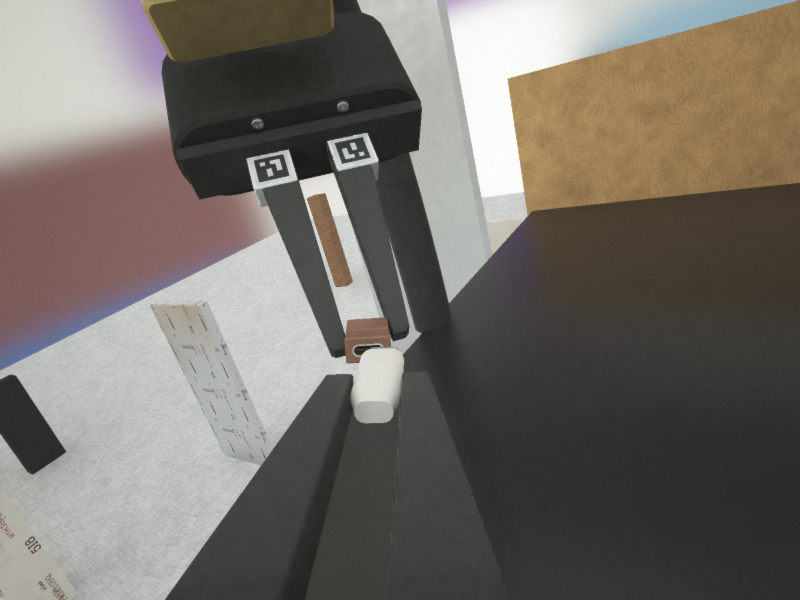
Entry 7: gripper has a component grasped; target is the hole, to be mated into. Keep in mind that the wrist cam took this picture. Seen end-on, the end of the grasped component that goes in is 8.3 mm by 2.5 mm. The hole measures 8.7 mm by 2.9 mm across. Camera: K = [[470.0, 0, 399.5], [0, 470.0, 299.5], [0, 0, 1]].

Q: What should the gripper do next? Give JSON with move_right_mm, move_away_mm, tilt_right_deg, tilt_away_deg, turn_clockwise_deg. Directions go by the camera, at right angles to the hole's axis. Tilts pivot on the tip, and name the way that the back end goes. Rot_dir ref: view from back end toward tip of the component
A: {"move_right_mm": -4.6, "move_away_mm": 2.4, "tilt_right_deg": 6, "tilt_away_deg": -2, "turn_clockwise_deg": 0}
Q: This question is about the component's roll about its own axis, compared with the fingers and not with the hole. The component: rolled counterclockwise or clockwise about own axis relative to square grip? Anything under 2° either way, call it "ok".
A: ok
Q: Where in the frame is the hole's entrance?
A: (368, 350)
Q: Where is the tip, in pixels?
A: (384, 350)
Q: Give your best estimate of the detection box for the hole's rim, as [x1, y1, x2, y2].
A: [353, 344, 382, 355]
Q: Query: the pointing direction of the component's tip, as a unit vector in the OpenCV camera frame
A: [0.03, -0.26, 0.96]
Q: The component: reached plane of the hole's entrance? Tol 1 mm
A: No
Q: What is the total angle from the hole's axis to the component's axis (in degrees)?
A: 6°
